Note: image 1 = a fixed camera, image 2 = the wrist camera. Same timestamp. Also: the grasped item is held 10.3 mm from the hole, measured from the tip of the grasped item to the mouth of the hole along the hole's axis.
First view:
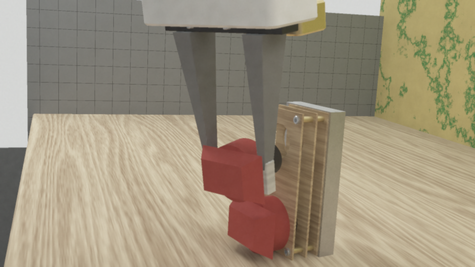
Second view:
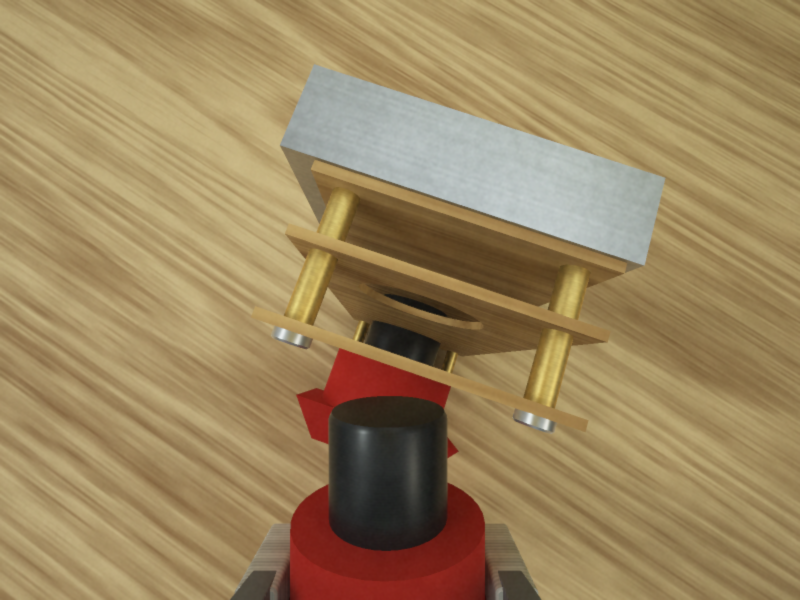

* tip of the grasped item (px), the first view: [268, 156]
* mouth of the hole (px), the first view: [279, 140]
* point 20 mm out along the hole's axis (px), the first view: [258, 142]
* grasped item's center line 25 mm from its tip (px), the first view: [249, 166]
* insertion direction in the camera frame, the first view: [0.85, -0.05, 0.53]
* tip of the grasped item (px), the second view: [388, 409]
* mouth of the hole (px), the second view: [399, 368]
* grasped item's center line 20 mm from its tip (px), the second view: [388, 492]
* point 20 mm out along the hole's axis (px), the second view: [368, 461]
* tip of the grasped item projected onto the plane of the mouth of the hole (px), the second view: [401, 368]
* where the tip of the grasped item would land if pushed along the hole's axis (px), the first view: [278, 155]
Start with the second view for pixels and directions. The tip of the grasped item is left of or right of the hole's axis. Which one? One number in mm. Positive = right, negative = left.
0.4
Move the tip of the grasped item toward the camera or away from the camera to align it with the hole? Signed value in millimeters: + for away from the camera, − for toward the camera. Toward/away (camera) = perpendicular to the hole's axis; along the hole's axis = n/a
-12.5
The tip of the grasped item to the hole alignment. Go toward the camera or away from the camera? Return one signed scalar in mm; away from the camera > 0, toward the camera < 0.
-12.5
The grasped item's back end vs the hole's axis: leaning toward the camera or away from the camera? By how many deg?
away, 10 degrees
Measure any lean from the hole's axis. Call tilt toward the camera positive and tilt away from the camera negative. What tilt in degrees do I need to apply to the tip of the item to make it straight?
-10°
